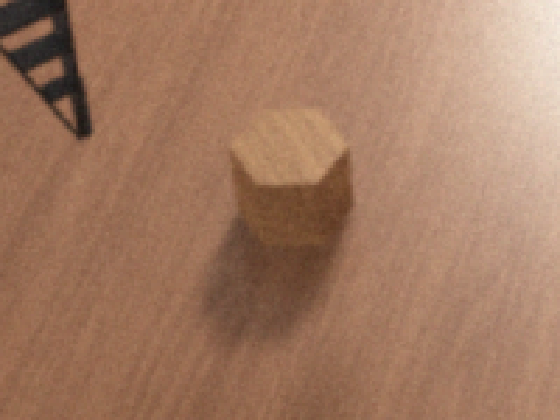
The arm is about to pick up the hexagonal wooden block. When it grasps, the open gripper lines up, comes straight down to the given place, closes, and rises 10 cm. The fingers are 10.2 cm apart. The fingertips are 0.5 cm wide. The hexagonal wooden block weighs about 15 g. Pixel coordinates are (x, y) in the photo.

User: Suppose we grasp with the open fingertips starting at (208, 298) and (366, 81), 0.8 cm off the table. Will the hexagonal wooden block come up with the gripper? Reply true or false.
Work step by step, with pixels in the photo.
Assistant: Way in: clear.
The fingers overlap it by 1.9 cm from their tips.
Width at the pads: 3.5 cm
Once gripped, the pads press on it about 15° from head-on.
Weight: about 15 g
Center of mass: (292, 177), 0.2 cm horizontally from the middle of where it's gripped
The pads can hold that.
Answer: true
